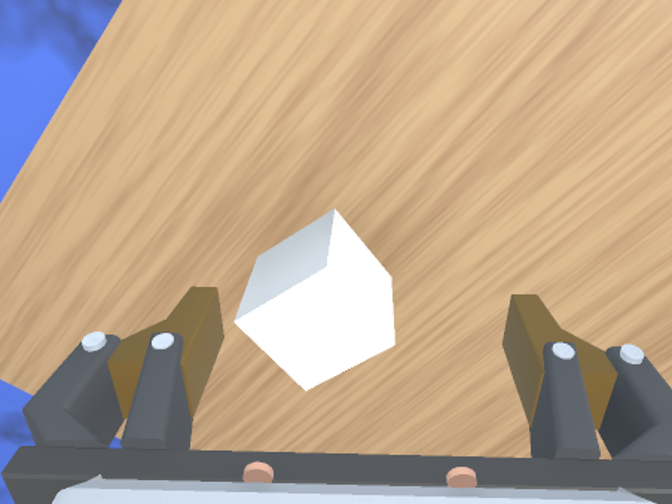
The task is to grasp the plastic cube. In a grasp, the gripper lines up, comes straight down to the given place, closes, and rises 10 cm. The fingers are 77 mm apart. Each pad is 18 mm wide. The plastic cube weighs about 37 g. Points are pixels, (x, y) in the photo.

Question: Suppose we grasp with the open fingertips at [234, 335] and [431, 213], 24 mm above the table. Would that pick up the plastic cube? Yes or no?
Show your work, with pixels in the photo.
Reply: Way in: clear.
The fingers overlap it by 10 mm from their tips.
Width at the pads: 34 mm
Once gripped, the pads press on it head-on.
Weight: about 37 g
Center of mass: [320, 297], 10 mm horizontally from the middle of where it's gripped
The pads can hold that.
Answer: Yes
